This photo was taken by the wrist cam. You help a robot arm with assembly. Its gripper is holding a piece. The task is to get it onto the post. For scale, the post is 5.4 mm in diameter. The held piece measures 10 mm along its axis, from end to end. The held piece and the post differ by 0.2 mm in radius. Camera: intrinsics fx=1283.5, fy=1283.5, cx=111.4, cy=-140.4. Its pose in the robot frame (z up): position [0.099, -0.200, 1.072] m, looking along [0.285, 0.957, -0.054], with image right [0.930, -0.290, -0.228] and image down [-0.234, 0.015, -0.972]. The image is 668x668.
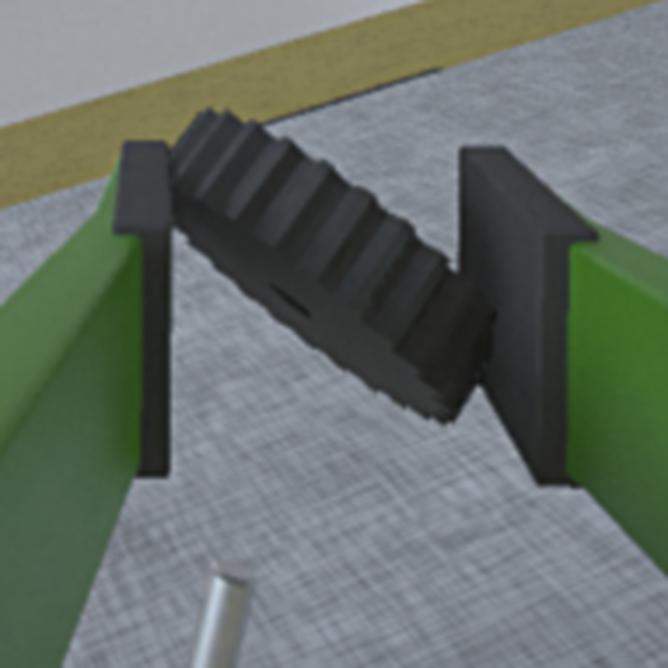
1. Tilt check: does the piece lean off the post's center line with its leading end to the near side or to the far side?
near side
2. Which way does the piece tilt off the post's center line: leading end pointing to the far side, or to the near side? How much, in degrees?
20° to the near side
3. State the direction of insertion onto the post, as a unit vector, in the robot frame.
[-0.48, -0.02, -0.88]
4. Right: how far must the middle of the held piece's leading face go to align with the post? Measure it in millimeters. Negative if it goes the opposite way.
0.5
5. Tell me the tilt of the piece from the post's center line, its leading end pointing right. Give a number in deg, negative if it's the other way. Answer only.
-22
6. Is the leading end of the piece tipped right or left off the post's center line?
left
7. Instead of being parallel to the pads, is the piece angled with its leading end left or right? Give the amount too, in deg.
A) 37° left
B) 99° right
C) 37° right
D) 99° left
A
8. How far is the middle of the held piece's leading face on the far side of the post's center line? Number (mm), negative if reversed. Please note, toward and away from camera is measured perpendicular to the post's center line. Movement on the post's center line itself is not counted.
-0.7
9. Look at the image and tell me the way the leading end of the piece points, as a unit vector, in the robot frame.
[-0.84, -0.12, -0.54]
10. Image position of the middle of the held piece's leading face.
[290, 301]
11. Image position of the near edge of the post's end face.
[232, 576]
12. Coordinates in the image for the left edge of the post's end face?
[216, 562]
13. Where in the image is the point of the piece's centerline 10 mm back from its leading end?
[340, 228]
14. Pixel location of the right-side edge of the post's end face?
[252, 575]
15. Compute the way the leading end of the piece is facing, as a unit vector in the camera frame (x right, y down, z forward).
[-0.62, 0.72, -0.32]
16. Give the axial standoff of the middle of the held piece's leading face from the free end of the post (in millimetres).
29.4
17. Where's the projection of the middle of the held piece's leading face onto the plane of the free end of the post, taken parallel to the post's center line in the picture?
[229, 569]
